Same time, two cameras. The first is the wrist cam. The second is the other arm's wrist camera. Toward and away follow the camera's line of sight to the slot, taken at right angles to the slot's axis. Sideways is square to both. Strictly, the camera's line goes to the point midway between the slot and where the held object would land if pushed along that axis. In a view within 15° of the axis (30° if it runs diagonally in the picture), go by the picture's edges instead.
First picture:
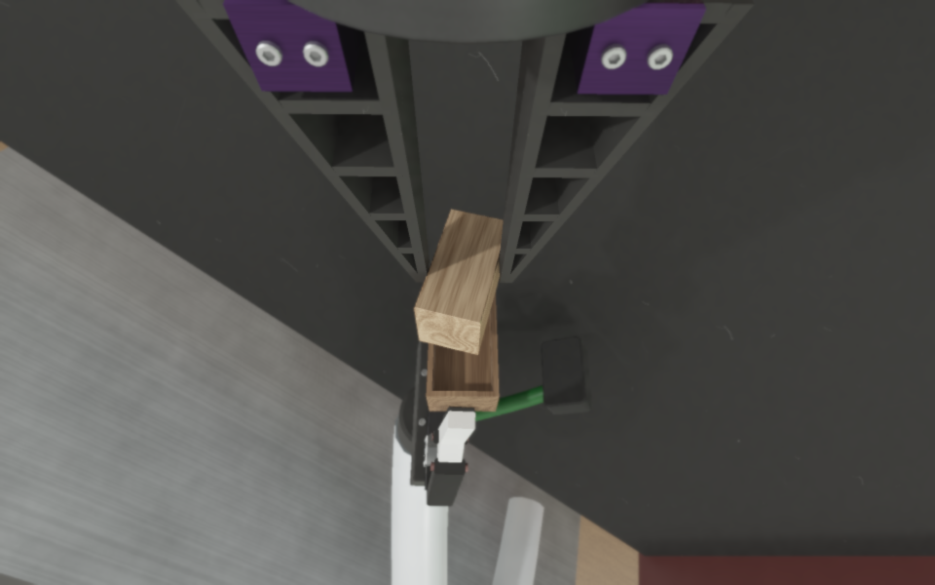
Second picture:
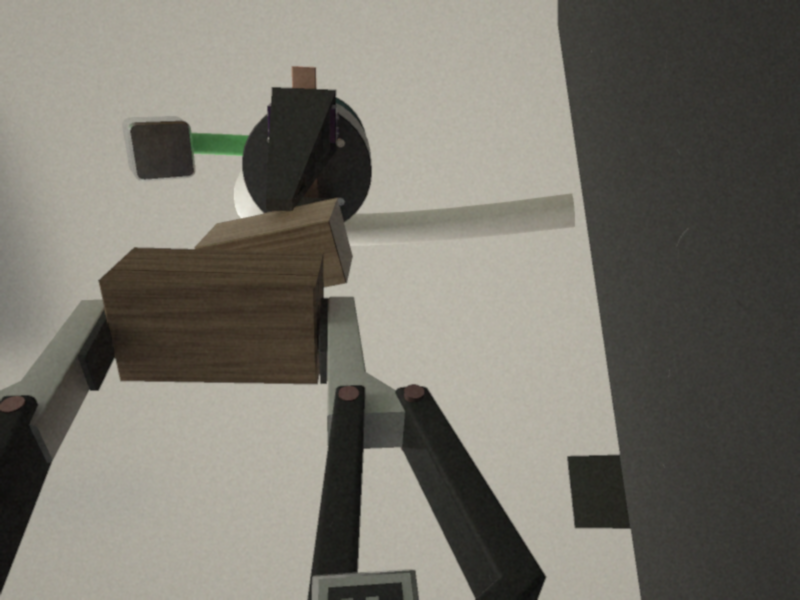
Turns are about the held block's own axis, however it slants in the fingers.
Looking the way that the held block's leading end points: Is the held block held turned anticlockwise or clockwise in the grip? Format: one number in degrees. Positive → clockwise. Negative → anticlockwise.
15
